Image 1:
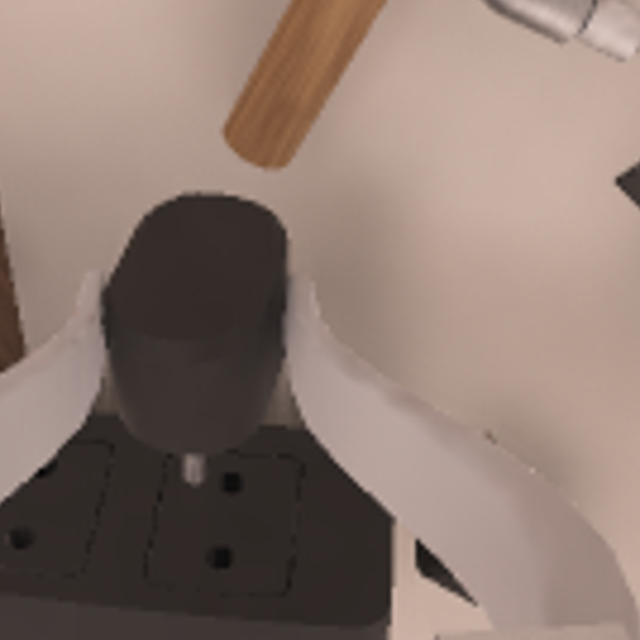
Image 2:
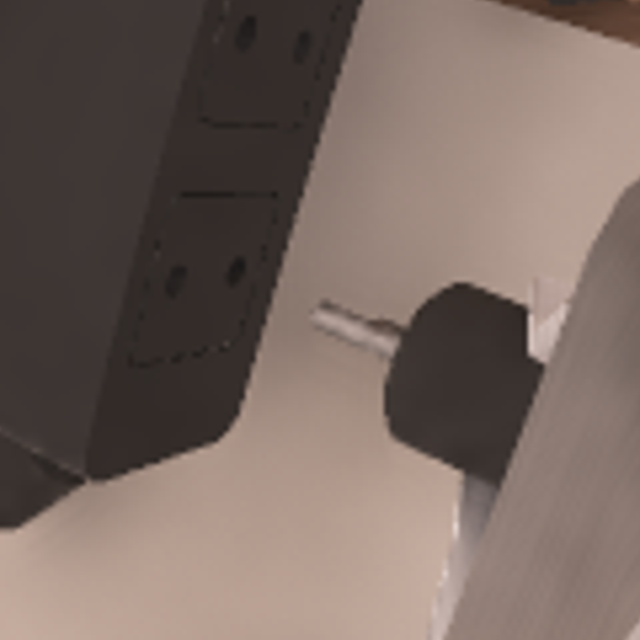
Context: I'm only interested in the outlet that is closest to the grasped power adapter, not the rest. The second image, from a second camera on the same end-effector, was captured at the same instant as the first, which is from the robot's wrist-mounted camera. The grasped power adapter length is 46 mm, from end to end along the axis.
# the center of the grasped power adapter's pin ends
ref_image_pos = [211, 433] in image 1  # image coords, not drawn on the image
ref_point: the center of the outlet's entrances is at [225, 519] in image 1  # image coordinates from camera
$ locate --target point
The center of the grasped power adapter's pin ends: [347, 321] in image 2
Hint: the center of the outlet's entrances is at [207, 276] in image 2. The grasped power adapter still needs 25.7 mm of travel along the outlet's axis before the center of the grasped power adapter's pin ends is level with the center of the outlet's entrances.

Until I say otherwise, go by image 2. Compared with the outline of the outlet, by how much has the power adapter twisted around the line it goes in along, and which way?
Clockwise, 11.1°.
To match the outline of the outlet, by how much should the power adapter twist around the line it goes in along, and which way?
Anticlockwise, 11.1°.
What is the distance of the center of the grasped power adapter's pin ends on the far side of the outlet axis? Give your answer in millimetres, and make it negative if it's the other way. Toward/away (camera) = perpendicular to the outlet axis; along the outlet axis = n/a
-0.5
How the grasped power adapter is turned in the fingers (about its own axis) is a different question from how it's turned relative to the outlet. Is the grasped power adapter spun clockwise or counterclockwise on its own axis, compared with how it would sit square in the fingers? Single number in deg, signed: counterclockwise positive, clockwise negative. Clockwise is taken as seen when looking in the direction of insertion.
-17.9
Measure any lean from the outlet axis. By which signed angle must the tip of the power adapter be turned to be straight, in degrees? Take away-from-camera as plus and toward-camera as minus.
-6.8°
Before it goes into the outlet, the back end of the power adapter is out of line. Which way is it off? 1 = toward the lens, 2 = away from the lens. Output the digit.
1
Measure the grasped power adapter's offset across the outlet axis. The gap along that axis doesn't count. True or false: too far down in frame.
False
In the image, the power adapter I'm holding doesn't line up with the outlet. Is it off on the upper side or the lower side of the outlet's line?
upper
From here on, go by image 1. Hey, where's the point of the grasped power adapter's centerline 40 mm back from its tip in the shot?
[197, 288]
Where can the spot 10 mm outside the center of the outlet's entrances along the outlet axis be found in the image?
[224, 488]
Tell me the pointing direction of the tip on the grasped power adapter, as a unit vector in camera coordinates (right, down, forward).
[0.09, 0.72, 0.69]
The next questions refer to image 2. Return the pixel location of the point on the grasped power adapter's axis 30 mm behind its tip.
[514, 394]
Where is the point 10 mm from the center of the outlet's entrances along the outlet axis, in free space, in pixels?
[258, 297]
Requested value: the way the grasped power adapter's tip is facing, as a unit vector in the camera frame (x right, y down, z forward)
[-0.86, -0.34, 0.39]
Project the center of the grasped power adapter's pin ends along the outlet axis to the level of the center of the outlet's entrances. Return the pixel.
[210, 264]
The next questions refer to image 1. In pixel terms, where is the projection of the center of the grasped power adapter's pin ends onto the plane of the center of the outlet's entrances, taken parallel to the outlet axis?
[215, 518]
